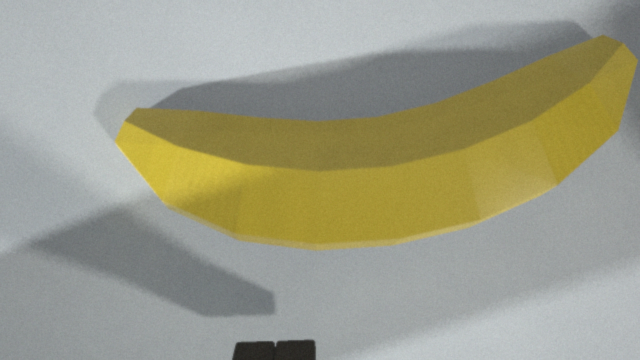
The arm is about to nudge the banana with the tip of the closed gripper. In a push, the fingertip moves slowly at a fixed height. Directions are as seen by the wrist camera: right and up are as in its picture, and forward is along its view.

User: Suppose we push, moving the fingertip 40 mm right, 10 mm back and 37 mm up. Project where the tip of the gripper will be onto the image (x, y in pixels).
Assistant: (448, 205)

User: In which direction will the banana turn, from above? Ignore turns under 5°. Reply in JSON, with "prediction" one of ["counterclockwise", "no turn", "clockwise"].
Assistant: {"prediction": "counterclockwise"}
